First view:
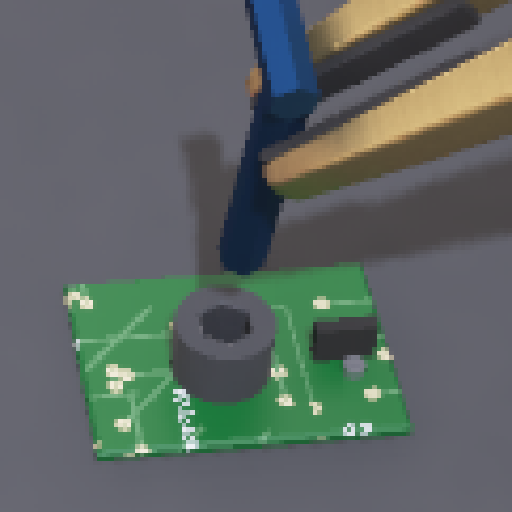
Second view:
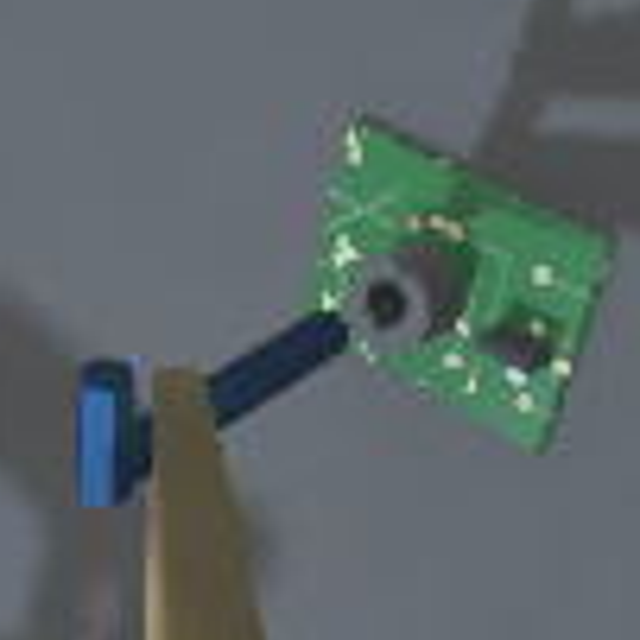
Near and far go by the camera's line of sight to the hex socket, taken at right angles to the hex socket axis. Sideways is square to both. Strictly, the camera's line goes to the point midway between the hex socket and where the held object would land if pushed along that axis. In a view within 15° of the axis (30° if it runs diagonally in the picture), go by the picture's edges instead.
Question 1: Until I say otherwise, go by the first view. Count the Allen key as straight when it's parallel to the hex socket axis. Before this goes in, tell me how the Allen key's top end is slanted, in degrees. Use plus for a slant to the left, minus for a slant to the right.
-5°
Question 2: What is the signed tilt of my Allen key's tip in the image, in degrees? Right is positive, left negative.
-5°
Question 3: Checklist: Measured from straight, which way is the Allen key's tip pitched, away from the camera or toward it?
The tip is pitched 12° away from the camera.
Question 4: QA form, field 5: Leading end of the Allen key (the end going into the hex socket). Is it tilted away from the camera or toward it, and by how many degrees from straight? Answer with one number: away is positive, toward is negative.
12°
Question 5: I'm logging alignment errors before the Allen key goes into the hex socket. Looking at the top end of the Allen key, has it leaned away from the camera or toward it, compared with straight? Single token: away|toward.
toward
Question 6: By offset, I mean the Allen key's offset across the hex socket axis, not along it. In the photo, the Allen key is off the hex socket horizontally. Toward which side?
The right side
